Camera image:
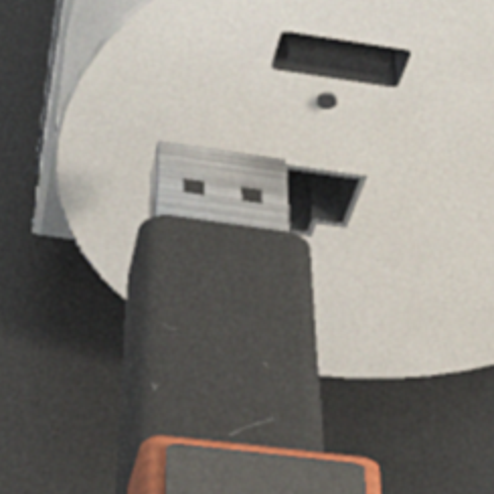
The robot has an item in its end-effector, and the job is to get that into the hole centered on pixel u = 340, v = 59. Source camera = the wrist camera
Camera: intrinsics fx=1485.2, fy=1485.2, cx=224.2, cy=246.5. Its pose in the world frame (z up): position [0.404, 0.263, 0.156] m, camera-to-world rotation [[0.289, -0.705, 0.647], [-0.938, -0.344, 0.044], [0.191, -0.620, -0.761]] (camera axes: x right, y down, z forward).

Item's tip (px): [217, 165]
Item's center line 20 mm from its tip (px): [218, 328]
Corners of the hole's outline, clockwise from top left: [281, 30], [412, 50], [397, 88], [269, 69]
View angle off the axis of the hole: 43.6°
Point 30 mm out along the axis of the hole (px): [354, 316]
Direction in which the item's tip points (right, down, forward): [-0.01, -0.72, 0.70]
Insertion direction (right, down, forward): [0.01, -0.77, 0.63]
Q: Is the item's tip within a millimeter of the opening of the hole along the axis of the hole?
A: No
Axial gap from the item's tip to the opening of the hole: 9.2 mm
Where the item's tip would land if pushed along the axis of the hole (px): [219, 95]
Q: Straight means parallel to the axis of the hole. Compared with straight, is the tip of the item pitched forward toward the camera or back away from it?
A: The tip is pitched back away from the camera.
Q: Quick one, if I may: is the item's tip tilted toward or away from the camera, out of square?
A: Away
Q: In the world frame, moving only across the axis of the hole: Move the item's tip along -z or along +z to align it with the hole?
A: +z
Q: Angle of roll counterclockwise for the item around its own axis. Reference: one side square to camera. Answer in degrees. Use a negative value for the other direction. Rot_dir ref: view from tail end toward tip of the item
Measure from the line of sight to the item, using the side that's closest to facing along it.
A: -11.5
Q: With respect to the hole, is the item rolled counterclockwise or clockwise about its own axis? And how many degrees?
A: Clockwise, 0.5°
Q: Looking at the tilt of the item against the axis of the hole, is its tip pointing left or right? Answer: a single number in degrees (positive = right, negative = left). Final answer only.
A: -1.2
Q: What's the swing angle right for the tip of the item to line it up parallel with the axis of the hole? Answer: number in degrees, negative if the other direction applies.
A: 1.2
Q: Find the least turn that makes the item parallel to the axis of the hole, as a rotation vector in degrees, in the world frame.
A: [1, -5, 0]
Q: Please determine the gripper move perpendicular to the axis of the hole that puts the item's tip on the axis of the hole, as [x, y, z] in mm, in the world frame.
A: [2.9, -9.9, 7.0]
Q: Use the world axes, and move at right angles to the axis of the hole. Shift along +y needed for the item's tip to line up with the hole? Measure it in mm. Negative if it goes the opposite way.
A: -9.9
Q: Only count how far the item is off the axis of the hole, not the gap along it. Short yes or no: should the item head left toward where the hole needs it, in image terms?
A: No
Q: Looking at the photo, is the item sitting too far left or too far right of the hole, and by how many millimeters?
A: Too far left, 11.6 mm
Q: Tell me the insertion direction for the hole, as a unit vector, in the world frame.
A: [0.96, 0.28, 0.00]
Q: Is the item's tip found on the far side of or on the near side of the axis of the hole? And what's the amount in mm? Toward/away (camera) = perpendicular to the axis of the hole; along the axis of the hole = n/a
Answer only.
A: Far side, 4.4 mm
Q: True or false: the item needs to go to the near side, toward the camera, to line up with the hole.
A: True
